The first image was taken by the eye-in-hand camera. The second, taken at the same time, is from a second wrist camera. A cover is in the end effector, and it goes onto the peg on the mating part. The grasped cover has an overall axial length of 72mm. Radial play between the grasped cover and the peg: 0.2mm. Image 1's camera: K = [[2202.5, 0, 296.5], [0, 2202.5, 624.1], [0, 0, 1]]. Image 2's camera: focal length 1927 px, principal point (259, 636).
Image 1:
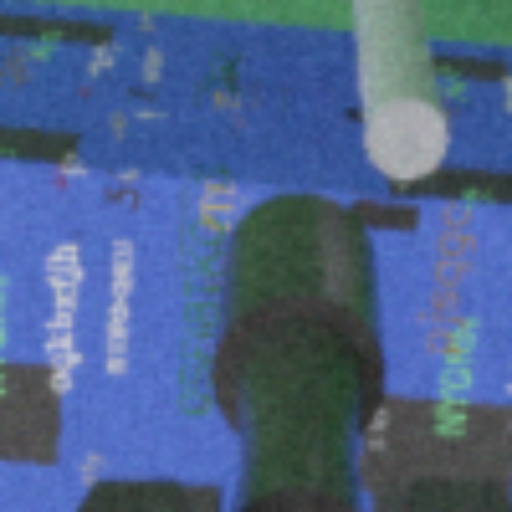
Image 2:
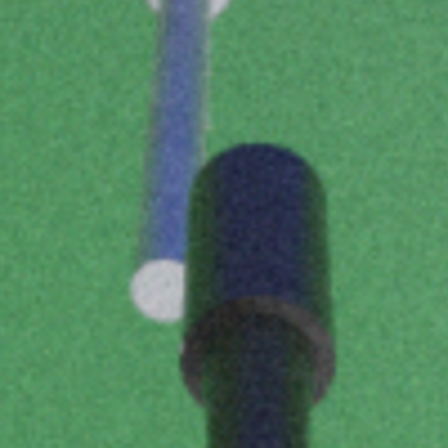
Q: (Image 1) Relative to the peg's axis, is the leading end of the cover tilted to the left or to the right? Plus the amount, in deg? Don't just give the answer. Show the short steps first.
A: Leading end at (299, 265)
30 mm back along its center line: (298, 417)
If it were straight, that would be at (299, 424)
The difference has a component of 0.5 px to the left
At about 15.96 px/mm, that's 0.5 / 15.96 = 0.0 mm
Its back end leans asin(0.0 / 30) = 0° that way
Final answer: 0°
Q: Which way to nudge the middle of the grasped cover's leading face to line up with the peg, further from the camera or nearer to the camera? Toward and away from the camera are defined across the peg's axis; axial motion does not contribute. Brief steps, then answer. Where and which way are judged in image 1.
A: Image 1: leading end at (299, 265), peg at (406, 139)
Image 2: leading end at (257, 204), peg at (165, 290)
Let g be the gap along the axis, d the offset away from image 1's camera, and s the offset to the right in image 1
s ≈ -8.5 mm
In image 1 it looks 7.8 mm out along the axis: 0.28 g + 0.96 d + 0.09 s = 7.8
In image 2 it looks -7.6 mm out along the axis: 0.52 g - 0.84 d + 0.14 s = -7.6
Solving: g = 1.4 mm, d = 8.5 mm
Final answer: Nearer
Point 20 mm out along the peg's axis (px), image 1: (420, 225)
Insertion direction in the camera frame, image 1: [0.00, -0.48, 0.88]
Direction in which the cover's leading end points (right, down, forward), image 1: [0.00, -0.46, 0.89]
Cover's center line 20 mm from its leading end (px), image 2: (257, 339)
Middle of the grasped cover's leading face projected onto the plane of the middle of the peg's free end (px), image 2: (257, 195)
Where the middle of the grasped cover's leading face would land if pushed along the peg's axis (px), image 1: (299, 258)
